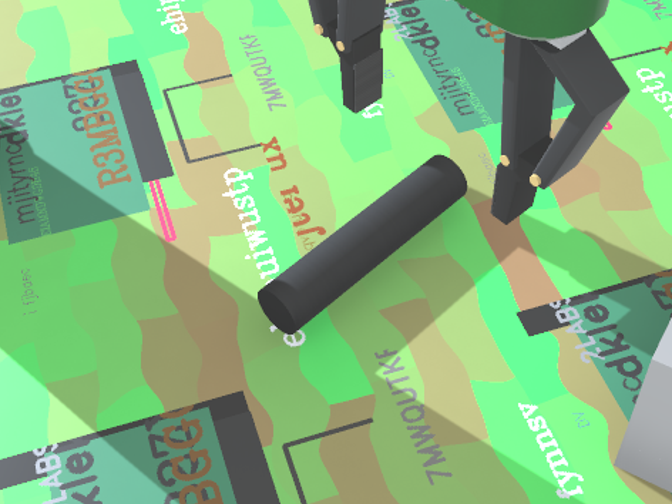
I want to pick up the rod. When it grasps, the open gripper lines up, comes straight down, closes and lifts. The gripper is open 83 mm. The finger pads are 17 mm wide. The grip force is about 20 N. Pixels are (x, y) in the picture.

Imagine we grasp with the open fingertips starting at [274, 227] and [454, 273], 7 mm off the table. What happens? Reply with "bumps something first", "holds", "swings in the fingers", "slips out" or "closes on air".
holds
